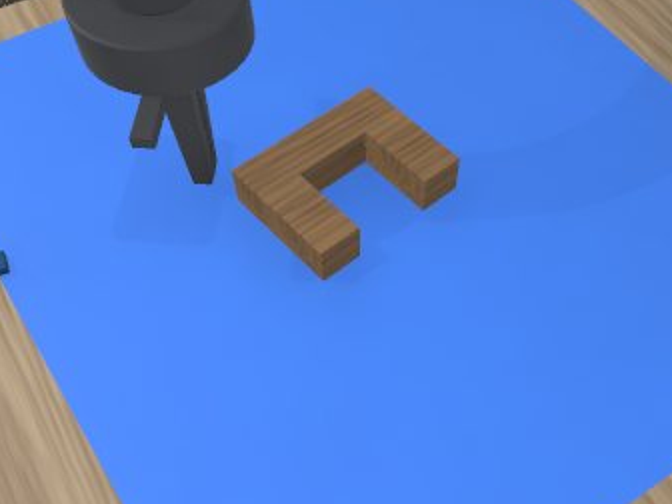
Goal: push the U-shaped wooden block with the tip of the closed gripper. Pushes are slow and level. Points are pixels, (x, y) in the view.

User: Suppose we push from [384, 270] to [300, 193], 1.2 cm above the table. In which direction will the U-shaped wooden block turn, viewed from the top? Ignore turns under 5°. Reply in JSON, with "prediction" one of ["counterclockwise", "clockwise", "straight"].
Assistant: {"prediction": "clockwise"}
